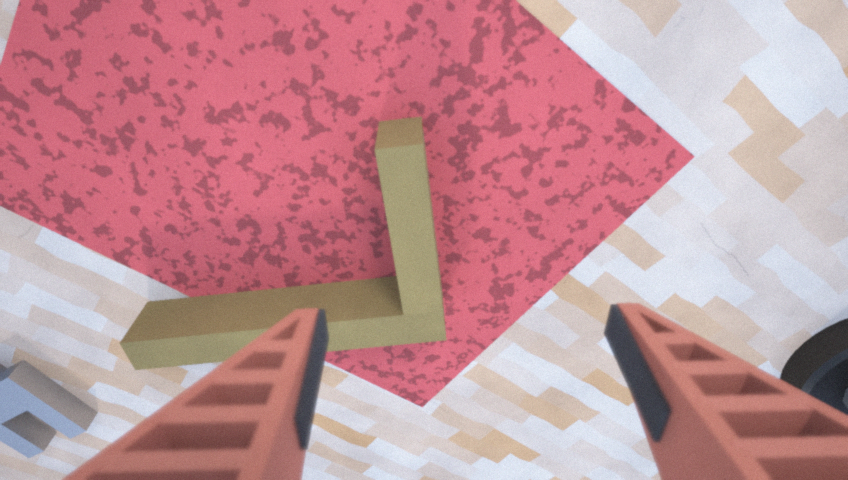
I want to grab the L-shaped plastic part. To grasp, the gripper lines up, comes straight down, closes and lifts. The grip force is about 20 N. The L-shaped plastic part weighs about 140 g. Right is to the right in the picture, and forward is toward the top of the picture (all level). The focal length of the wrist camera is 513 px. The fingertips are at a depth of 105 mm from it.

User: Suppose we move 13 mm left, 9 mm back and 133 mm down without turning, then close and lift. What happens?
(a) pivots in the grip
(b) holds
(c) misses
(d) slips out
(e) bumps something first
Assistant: b

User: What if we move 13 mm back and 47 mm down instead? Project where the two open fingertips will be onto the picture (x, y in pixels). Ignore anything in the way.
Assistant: [354, 250] and [547, 247]

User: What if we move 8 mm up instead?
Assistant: [321, 351] and [619, 346]

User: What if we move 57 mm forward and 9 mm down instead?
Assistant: [298, 11] and [658, 8]

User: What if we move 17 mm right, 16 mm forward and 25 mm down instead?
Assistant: [412, 194] and [661, 190]

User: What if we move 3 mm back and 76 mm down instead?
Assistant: [360, 175] and [532, 173]

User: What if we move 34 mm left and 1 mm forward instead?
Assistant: [156, 321] and [440, 316]

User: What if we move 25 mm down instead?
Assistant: [341, 255] and [574, 251]
